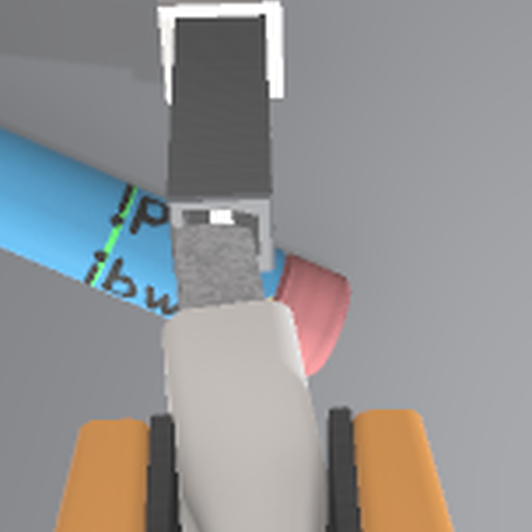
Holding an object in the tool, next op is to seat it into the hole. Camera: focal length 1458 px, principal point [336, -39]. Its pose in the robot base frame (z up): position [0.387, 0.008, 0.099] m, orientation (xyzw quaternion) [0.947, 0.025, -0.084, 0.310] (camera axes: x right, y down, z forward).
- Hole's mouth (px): [222, 237]
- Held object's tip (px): [213, 254]
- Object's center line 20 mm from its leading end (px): [239, 415]
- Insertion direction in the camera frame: [-0.06, -0.59, 0.81]
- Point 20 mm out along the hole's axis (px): [221, 395]
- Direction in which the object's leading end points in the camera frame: [-0.18, -0.50, 0.85]
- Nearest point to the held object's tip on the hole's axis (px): [222, 327]
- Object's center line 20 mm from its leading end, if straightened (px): [211, 434]

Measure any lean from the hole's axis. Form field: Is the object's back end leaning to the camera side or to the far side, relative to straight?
The back end leans 6° to the camera side.

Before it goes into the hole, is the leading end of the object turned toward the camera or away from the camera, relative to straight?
away

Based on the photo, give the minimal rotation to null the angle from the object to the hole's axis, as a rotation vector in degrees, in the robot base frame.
[5, -7, -1]

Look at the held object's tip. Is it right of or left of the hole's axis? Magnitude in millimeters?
0.9 mm left

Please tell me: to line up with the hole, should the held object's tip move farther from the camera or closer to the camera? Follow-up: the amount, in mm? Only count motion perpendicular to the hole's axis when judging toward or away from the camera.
10.5 mm farther

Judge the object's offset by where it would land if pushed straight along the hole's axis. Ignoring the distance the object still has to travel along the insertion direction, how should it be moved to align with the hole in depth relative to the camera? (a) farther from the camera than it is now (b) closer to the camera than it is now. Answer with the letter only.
a

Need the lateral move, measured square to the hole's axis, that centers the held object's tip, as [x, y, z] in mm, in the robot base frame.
[0.3, -10.5, -0.1]

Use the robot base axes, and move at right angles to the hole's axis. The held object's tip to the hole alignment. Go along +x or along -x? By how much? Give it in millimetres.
0.3 mm +x

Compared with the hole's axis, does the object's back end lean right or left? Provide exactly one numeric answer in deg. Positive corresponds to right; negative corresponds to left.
7

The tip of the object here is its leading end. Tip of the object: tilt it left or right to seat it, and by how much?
Right by 7°

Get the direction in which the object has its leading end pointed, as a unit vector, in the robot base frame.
[-0.35, -0.10, -0.93]
